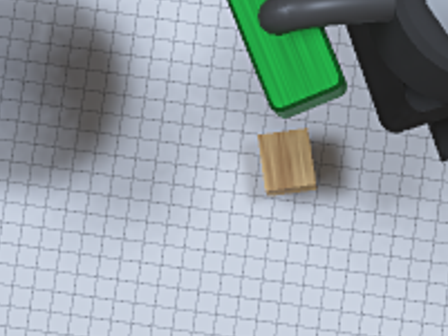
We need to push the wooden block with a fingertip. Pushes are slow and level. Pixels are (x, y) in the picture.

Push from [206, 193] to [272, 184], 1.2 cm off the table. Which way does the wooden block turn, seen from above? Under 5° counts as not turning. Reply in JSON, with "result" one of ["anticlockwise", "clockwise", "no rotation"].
{"result": "anticlockwise"}
